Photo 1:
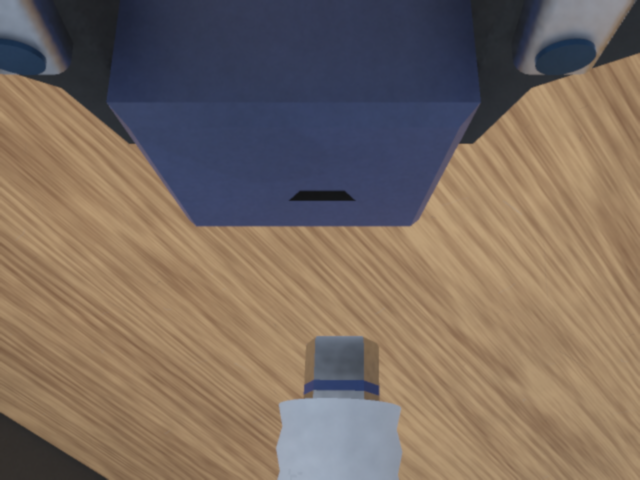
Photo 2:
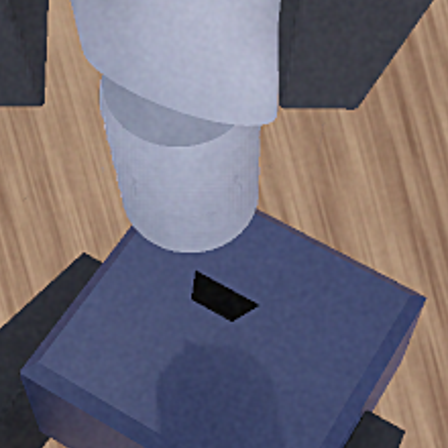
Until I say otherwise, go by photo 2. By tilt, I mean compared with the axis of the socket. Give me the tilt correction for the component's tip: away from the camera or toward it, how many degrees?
Toward the camera, 7°
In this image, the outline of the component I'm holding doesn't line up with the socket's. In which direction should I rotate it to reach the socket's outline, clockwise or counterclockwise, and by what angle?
Clockwise, 7°.
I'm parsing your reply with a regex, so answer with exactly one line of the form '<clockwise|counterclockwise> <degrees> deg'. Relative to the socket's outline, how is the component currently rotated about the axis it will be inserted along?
counterclockwise 7 deg
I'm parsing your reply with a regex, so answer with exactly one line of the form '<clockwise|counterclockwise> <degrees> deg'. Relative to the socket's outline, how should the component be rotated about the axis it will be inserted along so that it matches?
clockwise 7 deg
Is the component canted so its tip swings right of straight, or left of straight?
Right
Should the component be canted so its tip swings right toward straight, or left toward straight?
Left
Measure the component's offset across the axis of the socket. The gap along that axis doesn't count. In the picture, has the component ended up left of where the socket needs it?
Yes
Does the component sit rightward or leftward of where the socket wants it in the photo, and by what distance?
Leftward, 2.9 mm
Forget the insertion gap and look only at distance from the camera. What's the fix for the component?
Move it away from the camera.
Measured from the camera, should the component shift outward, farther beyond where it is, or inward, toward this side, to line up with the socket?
Outward
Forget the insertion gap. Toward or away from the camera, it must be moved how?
Away from the camera
